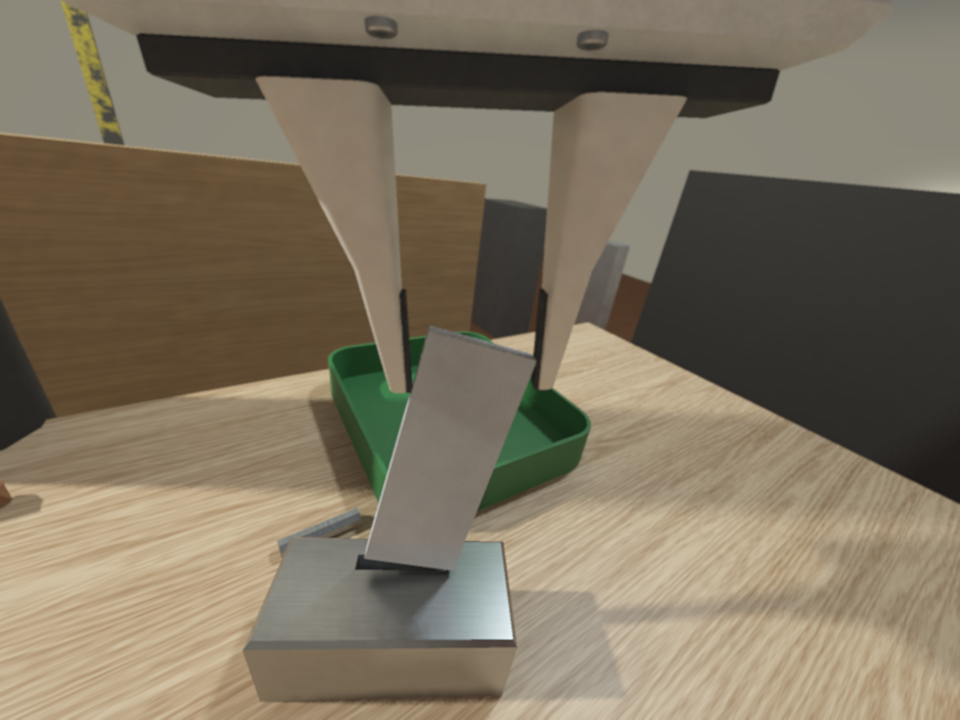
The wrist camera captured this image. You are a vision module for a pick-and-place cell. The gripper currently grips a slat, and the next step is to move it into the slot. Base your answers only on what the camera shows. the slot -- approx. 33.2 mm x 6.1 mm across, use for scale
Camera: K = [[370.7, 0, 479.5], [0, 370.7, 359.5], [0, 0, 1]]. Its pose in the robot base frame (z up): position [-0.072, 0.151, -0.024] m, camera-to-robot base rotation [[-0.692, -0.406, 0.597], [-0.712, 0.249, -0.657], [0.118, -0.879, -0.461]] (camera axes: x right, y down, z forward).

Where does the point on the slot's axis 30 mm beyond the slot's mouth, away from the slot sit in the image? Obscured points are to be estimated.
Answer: (403, 507)
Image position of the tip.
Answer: (410, 558)
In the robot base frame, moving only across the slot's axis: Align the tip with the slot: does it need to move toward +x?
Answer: yes
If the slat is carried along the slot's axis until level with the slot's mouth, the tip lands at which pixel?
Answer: (409, 567)
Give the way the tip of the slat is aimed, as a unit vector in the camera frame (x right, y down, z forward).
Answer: [-0.31, 0.90, 0.32]
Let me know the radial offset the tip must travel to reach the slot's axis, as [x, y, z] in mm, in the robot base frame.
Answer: [3.5, 1.3, 0.0]
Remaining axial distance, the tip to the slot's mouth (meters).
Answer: 0.0053 m
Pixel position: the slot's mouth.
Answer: (401, 562)
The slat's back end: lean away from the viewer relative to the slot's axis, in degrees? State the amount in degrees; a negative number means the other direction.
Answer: 6.1
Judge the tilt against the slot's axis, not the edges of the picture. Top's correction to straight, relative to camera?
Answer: 6.1° toward the camera.
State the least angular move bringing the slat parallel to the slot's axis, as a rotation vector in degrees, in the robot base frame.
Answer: [-13, 2, 0]
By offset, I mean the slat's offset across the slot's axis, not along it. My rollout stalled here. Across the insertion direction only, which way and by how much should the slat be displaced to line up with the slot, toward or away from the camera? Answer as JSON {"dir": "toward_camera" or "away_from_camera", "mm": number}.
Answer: {"dir": "away_from_camera", "mm": 2.1}
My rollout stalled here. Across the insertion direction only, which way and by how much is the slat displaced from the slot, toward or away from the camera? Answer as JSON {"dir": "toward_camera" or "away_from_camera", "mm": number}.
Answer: {"dir": "toward_camera", "mm": 2.1}
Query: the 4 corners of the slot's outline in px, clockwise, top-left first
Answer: (358, 554), (445, 555), (445, 571), (354, 569)
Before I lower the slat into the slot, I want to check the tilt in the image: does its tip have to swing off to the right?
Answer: Yes
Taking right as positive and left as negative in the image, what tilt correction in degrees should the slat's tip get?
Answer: 12.1°
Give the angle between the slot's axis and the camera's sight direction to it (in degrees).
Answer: 33.5
